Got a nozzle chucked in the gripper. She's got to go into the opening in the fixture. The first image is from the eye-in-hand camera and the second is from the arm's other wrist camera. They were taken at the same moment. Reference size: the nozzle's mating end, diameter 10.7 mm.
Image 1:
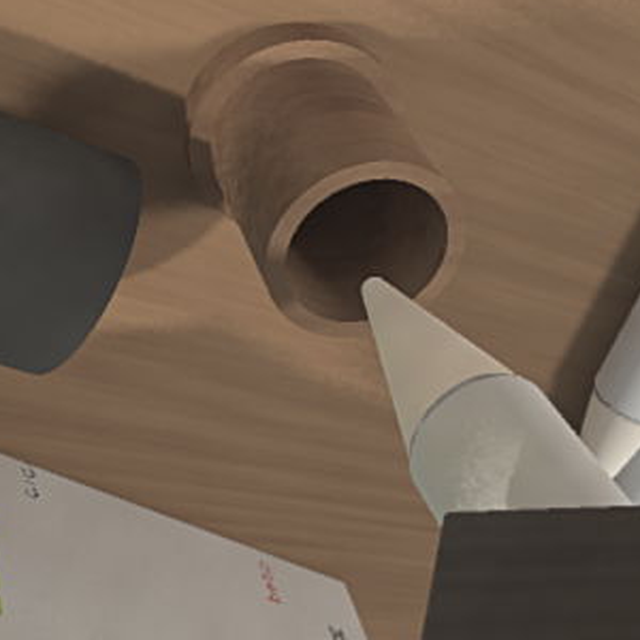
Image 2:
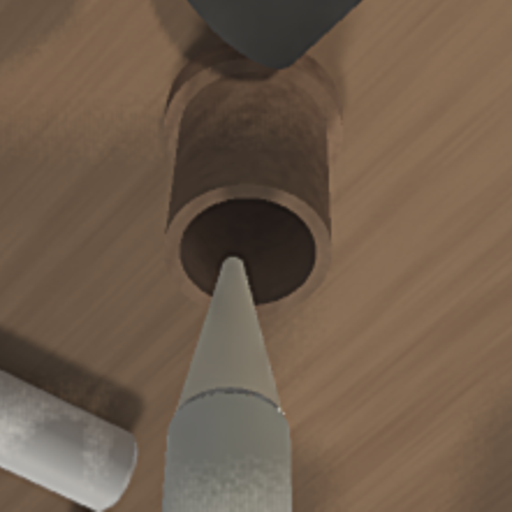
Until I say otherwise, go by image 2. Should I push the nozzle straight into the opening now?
Not yet. Swing the nozzle's tail end 3.1° nearer to the camera, pivoting on its tip. Then push it straight in.
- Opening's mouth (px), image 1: (369, 252)
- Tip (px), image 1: (372, 287)
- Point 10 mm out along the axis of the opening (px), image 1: (405, 313)
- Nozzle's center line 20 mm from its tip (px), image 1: (465, 418)
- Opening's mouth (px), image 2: (247, 252)
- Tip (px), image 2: (233, 264)
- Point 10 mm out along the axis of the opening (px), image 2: (245, 315)
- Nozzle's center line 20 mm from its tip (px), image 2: (229, 411)
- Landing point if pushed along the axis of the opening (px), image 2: (234, 245)
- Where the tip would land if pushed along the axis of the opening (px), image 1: (362, 268)
